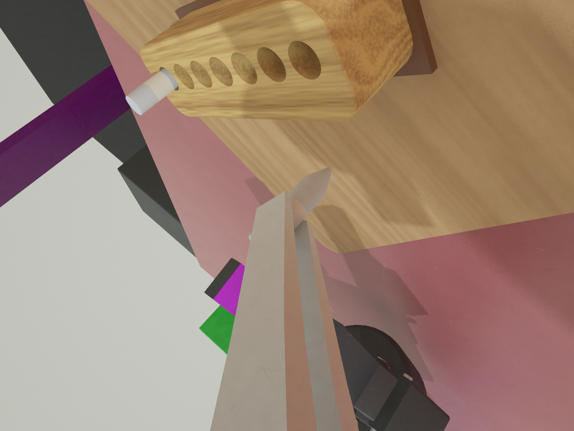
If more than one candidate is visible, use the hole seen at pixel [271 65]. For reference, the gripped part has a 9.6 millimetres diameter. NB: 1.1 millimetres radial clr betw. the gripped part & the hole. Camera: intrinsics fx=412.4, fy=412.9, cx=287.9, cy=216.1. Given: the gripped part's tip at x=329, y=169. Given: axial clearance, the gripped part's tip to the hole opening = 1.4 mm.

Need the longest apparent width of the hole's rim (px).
40
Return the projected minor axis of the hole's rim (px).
21
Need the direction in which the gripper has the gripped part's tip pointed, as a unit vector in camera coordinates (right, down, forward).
[0.63, -0.69, 0.35]
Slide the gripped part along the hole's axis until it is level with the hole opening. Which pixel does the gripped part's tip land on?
x=331, y=167
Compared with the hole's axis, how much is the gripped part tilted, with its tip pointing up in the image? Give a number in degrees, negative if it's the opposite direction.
0.7
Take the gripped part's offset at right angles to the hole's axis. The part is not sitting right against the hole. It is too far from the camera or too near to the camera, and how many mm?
Too far from the camera, by 14.7 mm.
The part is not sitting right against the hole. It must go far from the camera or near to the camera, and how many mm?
Near to the camera, by 14.7 mm.
